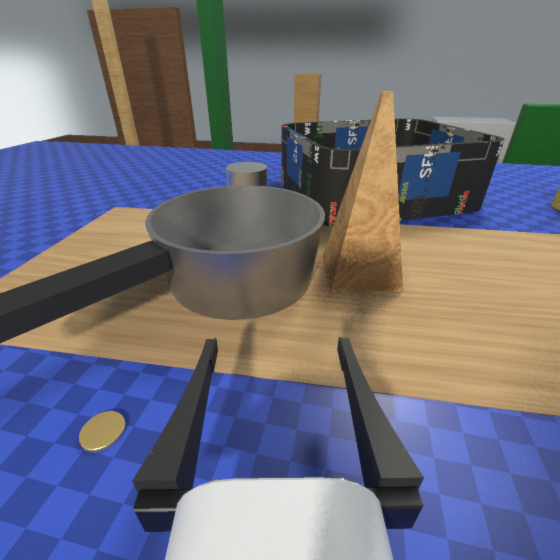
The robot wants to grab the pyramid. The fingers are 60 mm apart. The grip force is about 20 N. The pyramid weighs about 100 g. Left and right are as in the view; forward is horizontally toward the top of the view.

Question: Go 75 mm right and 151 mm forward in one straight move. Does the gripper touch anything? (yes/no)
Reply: yes
